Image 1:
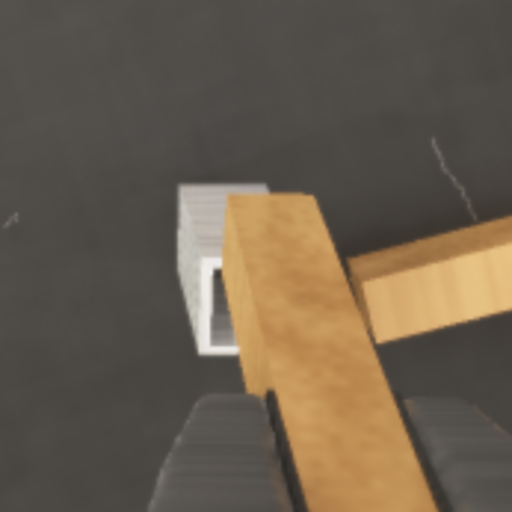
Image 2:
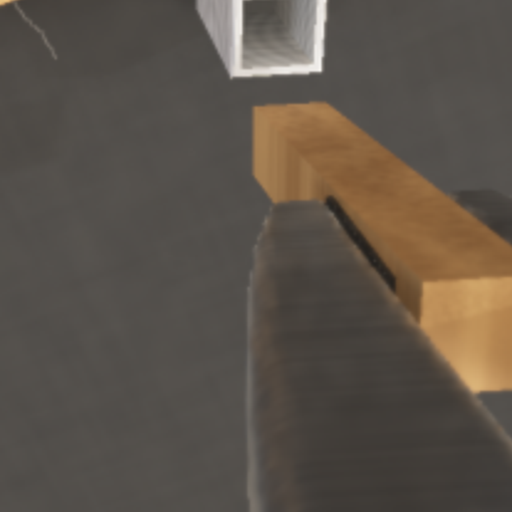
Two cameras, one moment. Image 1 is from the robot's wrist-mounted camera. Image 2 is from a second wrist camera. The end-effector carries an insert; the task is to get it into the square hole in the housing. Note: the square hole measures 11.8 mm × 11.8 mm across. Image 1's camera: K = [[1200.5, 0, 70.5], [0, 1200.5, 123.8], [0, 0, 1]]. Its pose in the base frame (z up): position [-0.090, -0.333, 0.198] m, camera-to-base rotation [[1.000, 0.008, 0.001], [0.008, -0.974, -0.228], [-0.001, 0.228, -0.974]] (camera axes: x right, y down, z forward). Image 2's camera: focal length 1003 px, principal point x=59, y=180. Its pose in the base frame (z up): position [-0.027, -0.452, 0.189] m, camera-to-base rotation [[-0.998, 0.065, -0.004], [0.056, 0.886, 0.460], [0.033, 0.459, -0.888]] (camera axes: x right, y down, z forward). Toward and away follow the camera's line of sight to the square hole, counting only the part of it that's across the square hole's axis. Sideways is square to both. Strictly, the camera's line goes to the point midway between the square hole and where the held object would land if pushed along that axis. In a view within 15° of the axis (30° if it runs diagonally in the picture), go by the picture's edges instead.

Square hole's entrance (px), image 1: x=252, y=307
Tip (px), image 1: x=266, y=232
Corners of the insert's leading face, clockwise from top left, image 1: x=226, y=193, x=313, y=194, x=304, y=269, x=221, y=268
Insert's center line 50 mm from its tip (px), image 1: x=342, y=488
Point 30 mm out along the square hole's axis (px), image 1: x=289, y=402
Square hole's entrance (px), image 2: x=278, y=32
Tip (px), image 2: x=289, y=139
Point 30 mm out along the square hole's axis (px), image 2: x=330, y=106
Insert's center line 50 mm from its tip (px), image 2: x=401, y=254
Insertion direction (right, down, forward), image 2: [-0.03, -0.46, 0.89]
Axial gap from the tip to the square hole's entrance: 10 mm
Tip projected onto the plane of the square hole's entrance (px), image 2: x=275, y=114
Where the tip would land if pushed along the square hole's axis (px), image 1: x=255, y=210
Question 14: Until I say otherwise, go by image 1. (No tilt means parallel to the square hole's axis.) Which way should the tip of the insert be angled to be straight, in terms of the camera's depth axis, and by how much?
Away from the camera, 9°
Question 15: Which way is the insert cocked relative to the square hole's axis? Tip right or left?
Right
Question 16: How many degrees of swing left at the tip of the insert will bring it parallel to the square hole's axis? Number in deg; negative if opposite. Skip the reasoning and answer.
5
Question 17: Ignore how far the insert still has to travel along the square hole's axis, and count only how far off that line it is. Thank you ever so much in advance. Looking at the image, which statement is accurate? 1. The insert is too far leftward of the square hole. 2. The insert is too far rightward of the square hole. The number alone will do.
2
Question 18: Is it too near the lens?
Yes
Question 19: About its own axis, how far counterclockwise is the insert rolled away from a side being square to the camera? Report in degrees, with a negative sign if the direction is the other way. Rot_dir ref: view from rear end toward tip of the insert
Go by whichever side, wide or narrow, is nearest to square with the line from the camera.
-19
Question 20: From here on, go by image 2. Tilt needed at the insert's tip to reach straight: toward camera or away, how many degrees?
Toward, 9°
